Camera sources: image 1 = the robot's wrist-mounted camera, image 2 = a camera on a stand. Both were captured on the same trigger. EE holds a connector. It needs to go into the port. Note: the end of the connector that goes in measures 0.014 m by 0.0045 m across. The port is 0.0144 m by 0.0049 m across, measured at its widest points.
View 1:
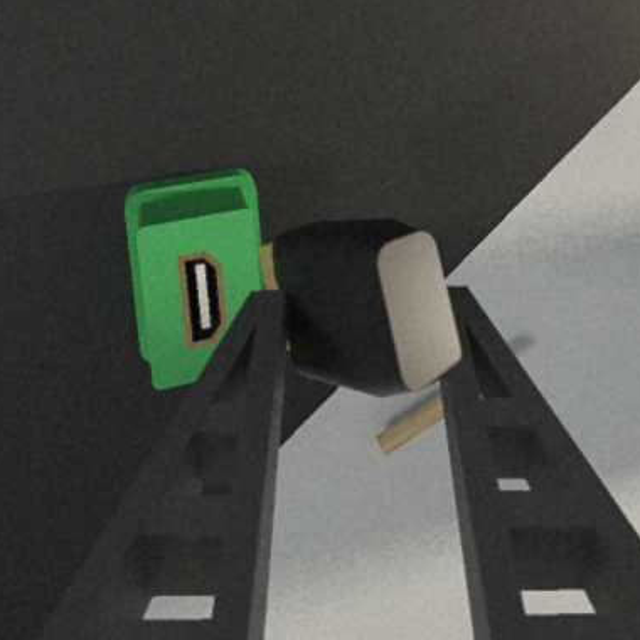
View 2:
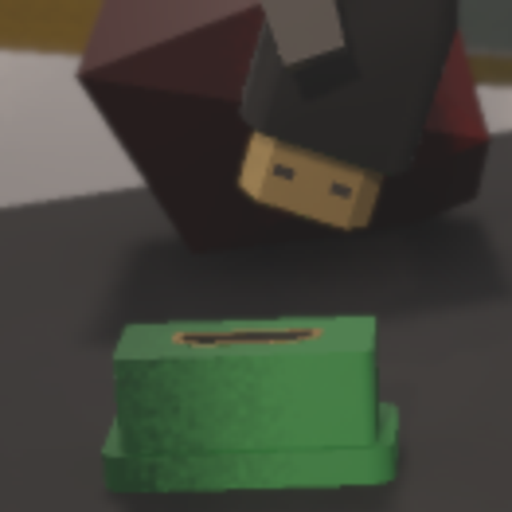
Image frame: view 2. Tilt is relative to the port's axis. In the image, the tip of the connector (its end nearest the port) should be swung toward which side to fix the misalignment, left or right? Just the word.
right
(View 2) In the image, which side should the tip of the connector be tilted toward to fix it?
Right
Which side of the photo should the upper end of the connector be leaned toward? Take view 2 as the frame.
The left.
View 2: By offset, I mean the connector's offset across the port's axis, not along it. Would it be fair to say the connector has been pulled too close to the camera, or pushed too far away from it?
pulled
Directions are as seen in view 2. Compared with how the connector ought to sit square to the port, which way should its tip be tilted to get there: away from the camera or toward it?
Toward it
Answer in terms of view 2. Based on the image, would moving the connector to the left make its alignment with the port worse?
No
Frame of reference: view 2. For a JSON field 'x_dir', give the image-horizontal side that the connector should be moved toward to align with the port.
left
